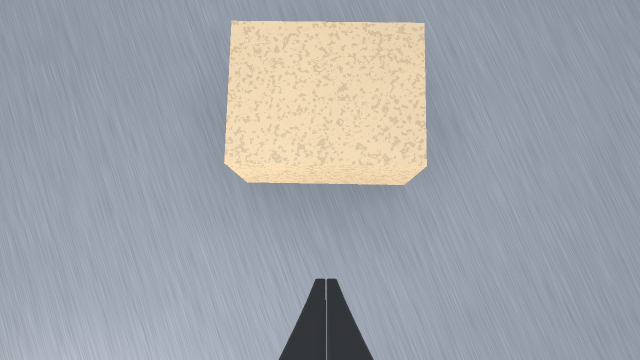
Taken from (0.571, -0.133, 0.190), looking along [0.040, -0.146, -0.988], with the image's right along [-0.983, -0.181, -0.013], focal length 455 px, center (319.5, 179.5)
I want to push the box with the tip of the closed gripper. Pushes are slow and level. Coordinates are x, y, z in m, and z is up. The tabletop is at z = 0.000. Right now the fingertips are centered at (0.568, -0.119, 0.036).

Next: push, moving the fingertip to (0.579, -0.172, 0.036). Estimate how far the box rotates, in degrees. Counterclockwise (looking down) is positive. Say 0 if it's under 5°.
0

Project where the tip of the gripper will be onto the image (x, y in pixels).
(322, 131)

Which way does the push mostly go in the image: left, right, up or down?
up
